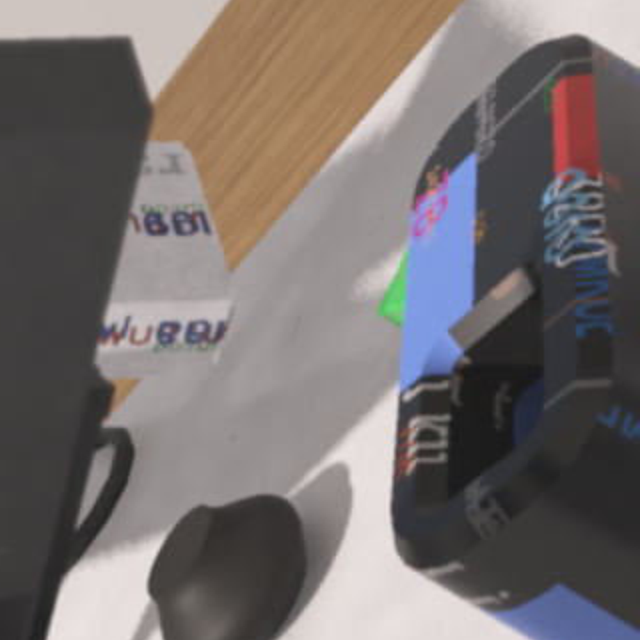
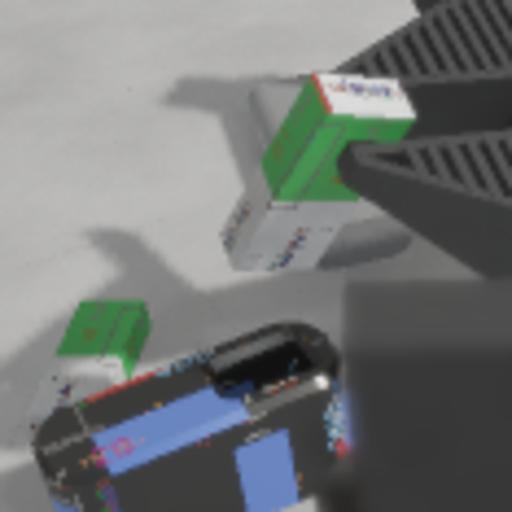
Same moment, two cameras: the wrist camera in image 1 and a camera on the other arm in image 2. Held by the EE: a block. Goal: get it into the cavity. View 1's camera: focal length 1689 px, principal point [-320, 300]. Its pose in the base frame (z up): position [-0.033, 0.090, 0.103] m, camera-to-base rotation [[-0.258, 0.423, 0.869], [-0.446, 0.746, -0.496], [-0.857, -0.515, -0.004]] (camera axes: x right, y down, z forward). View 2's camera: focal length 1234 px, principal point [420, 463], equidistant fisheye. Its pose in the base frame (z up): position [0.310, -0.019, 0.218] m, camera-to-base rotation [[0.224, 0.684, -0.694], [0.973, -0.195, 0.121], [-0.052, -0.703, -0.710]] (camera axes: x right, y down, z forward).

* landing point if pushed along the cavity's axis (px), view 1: [478, 422]
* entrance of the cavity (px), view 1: [478, 385]
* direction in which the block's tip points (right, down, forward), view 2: [-0.47, 0.50, 0.73]
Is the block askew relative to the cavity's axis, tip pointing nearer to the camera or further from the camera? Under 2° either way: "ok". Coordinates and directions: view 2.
further
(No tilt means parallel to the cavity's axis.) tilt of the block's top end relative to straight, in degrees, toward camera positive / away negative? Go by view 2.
+17°
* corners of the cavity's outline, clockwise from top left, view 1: [435, 351], [526, 272], [528, 424], [427, 503]
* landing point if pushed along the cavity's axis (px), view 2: [281, 355]
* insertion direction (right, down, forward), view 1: [0.86, 0.51, 0.00]
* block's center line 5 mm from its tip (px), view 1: [147, 257]
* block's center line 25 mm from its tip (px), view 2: [311, 178]
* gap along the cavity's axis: 29 mm
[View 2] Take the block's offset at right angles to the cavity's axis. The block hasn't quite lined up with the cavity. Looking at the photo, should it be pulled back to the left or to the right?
It should be pulled back to the left.
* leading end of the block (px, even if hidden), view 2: [265, 253]
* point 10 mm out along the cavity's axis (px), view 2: [254, 330]
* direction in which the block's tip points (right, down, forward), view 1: [1.00, -0.02, -0.01]
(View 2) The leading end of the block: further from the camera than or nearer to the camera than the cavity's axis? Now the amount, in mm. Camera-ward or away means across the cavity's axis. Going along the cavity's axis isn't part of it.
2 mm further
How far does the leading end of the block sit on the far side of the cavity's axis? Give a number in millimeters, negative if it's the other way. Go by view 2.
2
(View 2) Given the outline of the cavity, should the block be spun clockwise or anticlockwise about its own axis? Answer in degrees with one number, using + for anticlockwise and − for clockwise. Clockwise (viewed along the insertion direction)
3
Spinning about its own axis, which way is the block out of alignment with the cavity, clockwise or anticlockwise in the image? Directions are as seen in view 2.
It's out clockwise.
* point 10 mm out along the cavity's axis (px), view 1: [386, 330]
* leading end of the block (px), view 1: [202, 256]
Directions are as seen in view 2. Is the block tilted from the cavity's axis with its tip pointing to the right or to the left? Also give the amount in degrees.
28° left
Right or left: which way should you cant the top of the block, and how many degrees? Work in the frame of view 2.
Left, 28 degrees
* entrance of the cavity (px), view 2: [260, 363]
